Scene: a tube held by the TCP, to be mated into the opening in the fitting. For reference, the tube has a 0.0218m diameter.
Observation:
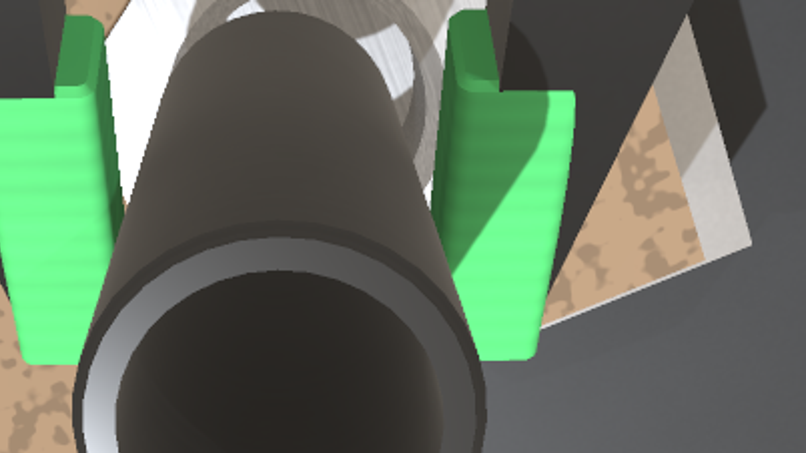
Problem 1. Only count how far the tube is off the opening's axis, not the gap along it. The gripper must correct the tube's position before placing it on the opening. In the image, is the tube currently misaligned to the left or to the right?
To the left
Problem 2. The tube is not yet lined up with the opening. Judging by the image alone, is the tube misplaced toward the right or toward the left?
Toward the left
